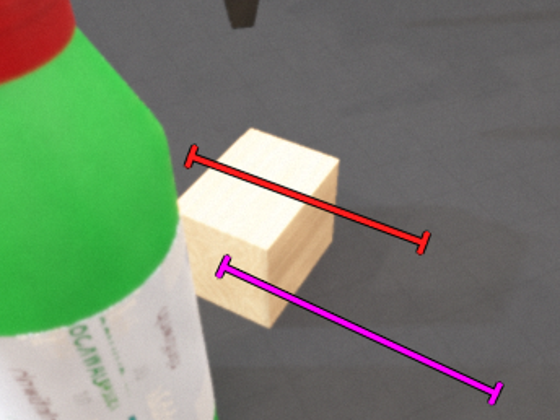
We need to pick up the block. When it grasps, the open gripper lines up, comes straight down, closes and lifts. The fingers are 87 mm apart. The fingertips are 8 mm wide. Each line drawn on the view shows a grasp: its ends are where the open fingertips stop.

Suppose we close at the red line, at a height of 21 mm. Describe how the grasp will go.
It's held firmly, and lifts cleanly.
